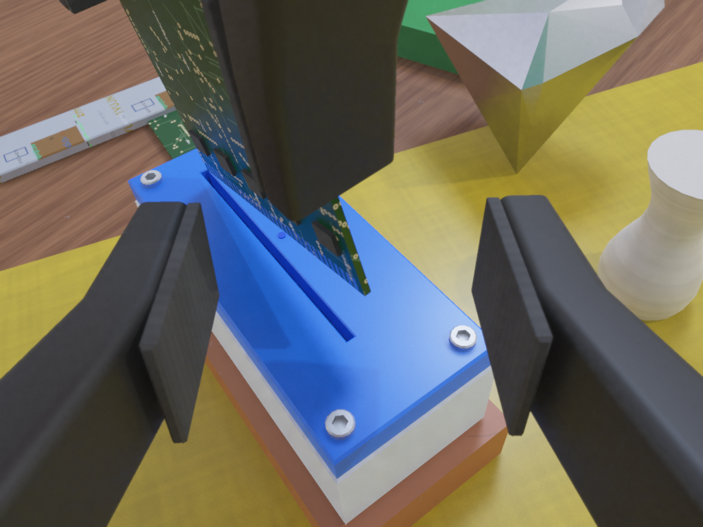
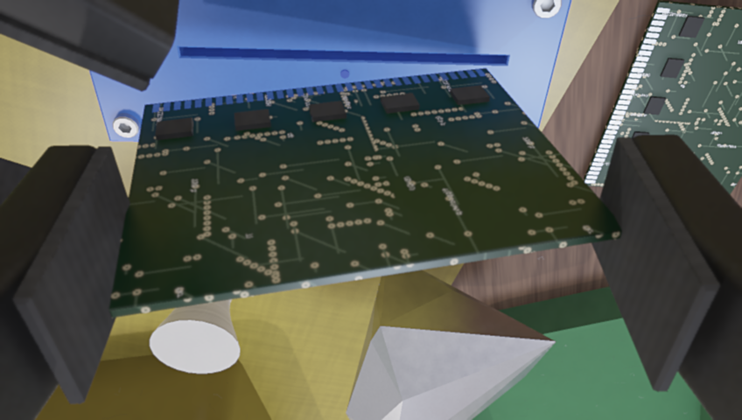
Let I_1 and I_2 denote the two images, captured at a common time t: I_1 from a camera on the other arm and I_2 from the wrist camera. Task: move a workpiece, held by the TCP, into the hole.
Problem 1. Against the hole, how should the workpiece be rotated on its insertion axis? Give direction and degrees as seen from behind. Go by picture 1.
Clockwise 3°
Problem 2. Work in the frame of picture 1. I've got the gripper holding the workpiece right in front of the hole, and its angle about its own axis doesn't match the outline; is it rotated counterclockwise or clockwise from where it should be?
It's rotated 3° counterclockwise from where it should be.
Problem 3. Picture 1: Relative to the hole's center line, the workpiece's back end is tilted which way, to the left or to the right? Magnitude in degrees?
Left, 9°
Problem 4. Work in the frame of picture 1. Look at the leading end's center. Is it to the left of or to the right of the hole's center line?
Right
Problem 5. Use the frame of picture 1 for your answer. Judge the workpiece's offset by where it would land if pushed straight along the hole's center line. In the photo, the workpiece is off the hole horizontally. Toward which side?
The right side
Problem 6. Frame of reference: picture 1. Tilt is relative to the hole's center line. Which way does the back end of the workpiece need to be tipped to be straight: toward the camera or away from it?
The back end needs to be tipped toward the camera.
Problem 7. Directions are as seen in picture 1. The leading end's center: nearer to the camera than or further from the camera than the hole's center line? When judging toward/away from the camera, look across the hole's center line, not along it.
Nearer
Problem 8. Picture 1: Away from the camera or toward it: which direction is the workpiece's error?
Toward the camera.
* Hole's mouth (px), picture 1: (267, 243)
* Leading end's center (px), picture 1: (276, 221)
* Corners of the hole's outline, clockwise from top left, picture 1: (201, 173), (208, 170), (352, 333), (344, 338)
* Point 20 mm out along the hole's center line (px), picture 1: (252, 184)
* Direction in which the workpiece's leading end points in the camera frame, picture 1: [0.25, 0.68, 0.69]
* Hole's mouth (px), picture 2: (345, 56)
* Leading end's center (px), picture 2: (322, 88)
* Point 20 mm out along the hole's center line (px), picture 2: (343, 106)
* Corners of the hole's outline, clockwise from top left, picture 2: (182, 47), (504, 55), (502, 64), (184, 56)
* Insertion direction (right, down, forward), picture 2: [-0.02, -0.67, 0.74]
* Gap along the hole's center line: 11 mm
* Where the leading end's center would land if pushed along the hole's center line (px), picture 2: (324, 63)
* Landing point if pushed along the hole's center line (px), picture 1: (282, 250)
